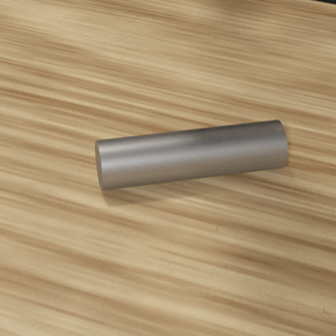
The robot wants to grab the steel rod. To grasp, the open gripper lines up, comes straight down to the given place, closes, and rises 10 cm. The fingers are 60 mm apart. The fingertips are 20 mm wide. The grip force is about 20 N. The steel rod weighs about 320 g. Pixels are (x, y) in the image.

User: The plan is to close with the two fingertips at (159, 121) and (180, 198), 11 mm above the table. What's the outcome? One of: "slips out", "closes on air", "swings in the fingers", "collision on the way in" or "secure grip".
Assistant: secure grip
